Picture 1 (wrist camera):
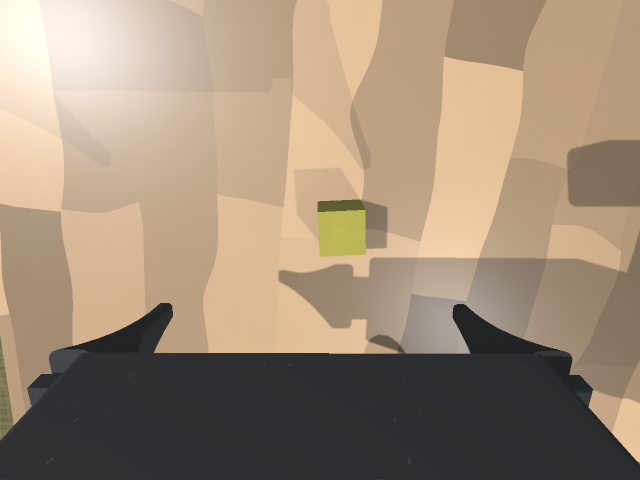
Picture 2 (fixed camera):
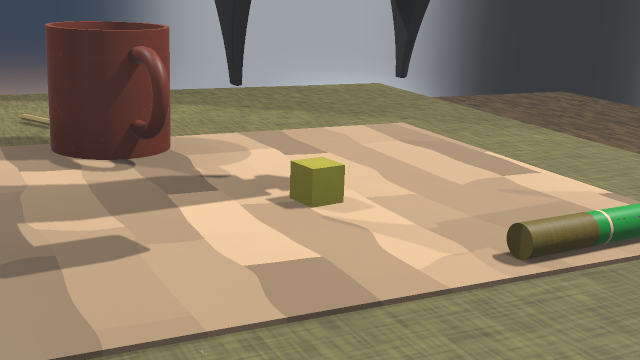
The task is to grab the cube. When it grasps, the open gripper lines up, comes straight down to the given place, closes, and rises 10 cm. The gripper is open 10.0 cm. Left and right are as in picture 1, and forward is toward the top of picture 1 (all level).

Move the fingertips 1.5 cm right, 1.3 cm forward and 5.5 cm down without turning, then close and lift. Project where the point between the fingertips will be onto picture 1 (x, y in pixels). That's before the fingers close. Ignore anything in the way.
[346, 231]

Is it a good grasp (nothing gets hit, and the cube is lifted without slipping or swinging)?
Yes.
